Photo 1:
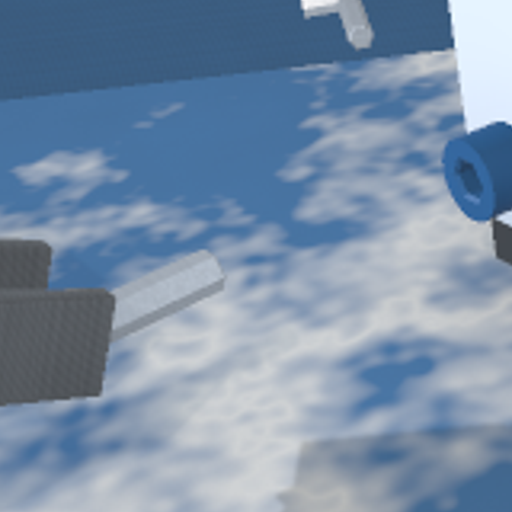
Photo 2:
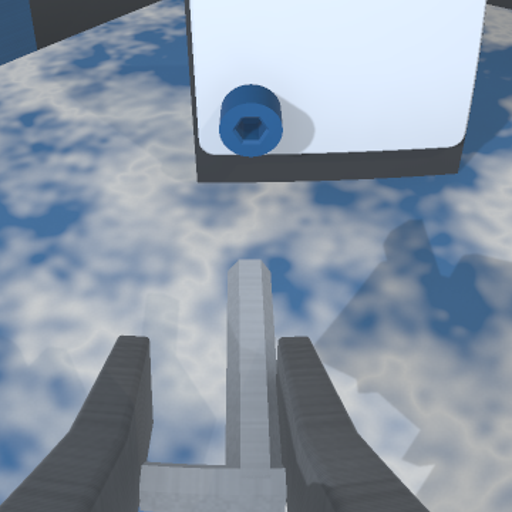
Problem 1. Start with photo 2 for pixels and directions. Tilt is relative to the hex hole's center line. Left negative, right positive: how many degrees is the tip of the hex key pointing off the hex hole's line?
-2°
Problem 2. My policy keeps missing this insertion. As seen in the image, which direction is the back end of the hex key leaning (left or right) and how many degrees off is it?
Right, 2 degrees
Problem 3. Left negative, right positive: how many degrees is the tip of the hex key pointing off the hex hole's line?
-2°
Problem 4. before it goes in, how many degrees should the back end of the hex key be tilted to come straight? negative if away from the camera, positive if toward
+2°
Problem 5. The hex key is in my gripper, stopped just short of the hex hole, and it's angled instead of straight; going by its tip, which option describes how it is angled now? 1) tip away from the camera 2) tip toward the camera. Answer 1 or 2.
2
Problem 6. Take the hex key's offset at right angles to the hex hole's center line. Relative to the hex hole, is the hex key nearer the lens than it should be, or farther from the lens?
Nearer
